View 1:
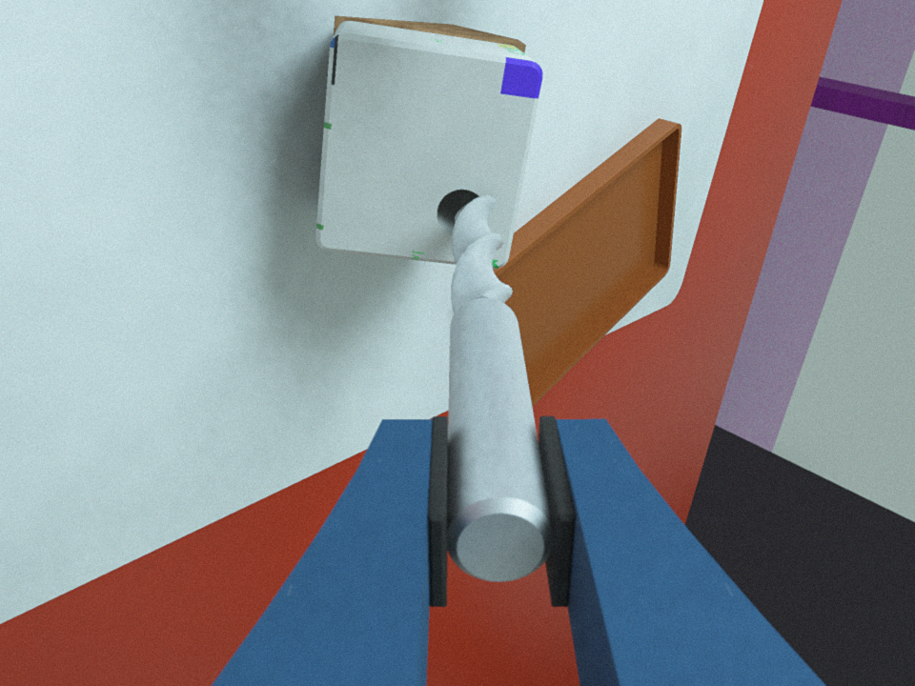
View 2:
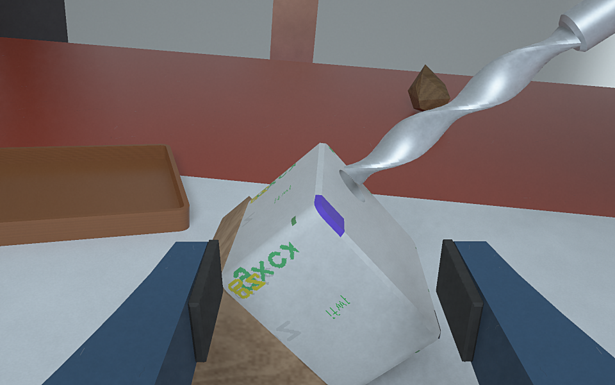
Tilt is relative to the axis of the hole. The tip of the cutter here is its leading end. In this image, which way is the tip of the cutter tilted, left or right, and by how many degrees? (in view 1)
Right, 5 degrees
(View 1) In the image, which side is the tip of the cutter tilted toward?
Right
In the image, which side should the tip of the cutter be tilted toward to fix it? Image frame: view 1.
Left
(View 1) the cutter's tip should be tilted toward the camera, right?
yes
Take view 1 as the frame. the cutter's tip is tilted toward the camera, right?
no
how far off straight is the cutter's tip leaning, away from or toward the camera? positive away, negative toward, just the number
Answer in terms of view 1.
+2°
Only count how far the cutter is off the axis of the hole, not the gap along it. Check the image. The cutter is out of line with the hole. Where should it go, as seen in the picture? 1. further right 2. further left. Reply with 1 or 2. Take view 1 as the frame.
2
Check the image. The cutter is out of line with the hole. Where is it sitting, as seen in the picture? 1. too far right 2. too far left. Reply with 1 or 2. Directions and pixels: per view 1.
1
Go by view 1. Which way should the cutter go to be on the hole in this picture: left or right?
left
